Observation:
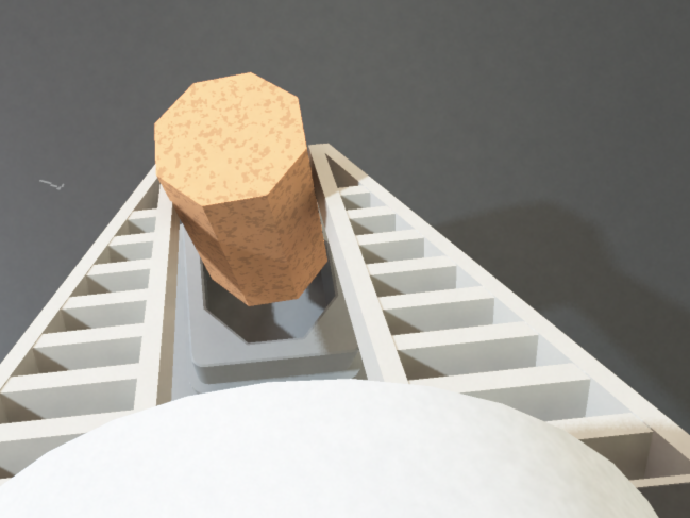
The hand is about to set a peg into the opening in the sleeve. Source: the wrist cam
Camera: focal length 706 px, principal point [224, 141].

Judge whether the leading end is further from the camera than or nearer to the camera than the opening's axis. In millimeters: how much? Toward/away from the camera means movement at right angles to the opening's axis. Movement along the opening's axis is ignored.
further, 3 mm

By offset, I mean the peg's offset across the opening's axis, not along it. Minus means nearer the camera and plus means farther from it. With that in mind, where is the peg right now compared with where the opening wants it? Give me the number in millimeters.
+3 mm

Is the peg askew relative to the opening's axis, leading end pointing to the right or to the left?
right

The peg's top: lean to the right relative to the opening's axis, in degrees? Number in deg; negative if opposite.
-9

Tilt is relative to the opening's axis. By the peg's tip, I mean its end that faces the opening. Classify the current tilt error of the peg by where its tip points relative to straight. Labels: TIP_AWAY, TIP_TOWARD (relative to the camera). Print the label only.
TIP_TOWARD

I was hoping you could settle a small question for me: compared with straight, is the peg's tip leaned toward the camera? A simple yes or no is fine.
Yes

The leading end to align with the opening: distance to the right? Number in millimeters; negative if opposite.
0

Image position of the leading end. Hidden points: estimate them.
[266, 248]

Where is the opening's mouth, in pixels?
[267, 275]

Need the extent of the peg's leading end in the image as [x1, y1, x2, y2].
[209, 195, 326, 305]

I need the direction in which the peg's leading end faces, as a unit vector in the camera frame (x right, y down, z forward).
[0.20, 0.55, 0.81]

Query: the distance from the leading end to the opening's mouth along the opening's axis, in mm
7 mm

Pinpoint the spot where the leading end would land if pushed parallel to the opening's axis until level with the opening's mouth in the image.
[266, 260]

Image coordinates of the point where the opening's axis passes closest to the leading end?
[268, 263]
